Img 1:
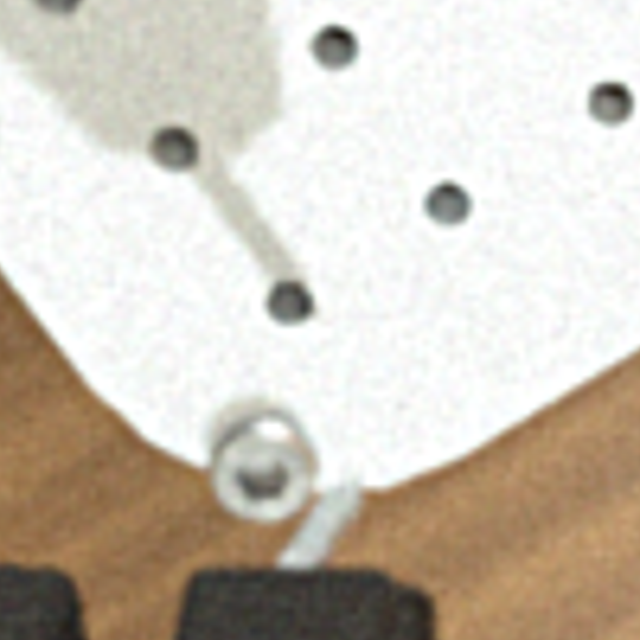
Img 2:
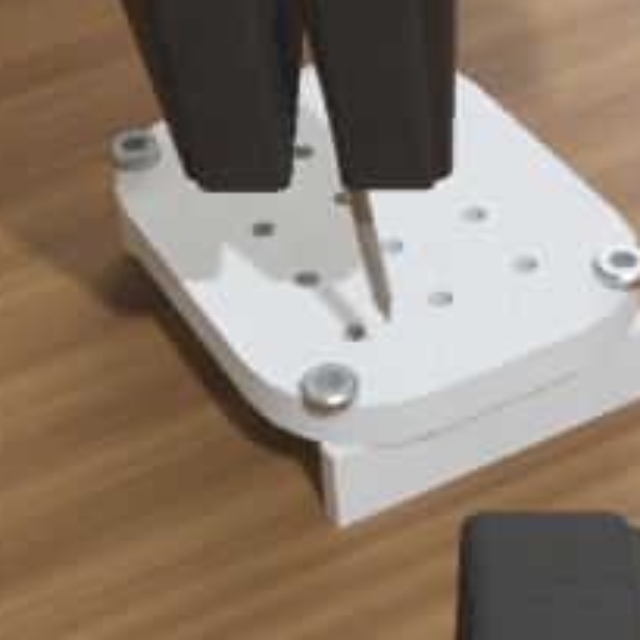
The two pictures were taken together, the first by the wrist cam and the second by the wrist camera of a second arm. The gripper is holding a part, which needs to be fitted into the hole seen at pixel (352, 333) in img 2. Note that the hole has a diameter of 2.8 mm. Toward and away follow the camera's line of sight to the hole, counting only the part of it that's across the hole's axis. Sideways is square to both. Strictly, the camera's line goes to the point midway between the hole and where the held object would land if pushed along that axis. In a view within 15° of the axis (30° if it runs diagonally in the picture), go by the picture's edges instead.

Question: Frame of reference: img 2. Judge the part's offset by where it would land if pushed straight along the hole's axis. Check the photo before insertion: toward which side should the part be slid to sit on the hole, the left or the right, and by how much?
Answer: The left, 3.8 mm
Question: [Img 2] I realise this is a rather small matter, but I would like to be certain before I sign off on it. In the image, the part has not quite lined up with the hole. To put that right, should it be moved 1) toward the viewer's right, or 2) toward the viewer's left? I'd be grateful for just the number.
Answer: 2
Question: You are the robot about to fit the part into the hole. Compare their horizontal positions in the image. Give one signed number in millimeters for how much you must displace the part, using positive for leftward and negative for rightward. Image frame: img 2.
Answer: +3.8 mm
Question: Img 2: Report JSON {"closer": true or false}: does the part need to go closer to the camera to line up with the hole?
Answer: {"closer": false}
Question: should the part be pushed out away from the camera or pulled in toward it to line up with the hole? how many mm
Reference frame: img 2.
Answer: pushed out away from the camera, 7.3 mm
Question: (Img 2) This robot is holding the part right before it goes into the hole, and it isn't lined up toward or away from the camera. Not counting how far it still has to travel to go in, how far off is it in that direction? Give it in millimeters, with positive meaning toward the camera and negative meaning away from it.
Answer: +7.3 mm
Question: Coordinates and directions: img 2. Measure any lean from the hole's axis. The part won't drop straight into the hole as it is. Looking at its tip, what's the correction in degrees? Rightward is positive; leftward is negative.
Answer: -7.4°
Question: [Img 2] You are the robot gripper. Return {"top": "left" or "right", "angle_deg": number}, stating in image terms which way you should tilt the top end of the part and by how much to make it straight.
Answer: {"top": "right", "angle_deg": 7.4}
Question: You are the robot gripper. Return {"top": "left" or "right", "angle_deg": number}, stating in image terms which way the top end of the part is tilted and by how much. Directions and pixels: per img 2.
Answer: {"top": "left", "angle_deg": 7.4}
